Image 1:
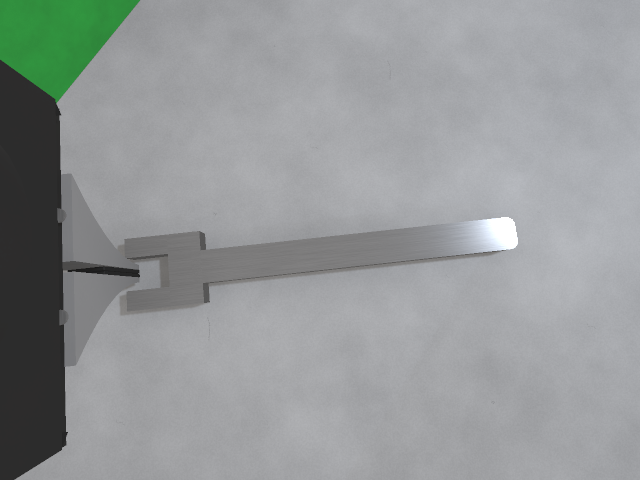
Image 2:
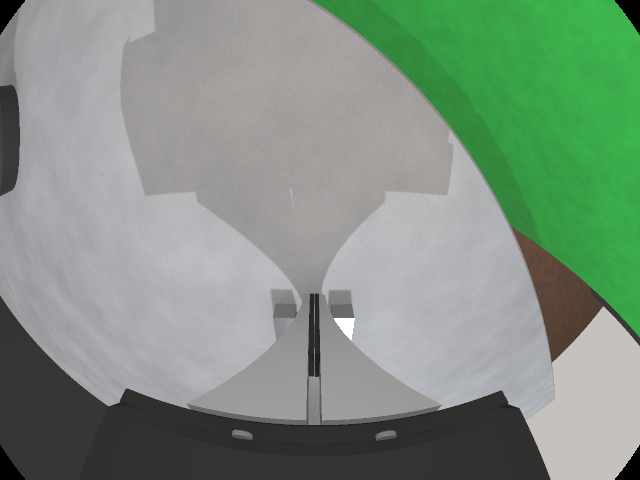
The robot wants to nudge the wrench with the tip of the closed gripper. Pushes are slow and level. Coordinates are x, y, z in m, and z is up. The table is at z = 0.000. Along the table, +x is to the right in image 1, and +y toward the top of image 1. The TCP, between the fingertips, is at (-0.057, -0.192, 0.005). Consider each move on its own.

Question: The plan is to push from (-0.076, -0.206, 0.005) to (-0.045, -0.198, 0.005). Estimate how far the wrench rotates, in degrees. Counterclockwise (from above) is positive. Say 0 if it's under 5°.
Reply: 0

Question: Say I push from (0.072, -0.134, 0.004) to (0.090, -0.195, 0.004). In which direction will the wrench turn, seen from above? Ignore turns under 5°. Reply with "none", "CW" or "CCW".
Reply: CW

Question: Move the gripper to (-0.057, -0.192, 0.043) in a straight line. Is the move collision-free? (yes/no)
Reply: yes

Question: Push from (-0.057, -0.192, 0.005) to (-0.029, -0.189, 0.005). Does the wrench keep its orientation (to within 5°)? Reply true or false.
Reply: true

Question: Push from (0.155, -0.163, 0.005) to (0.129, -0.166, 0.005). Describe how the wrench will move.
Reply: It slides along with almost no turn.
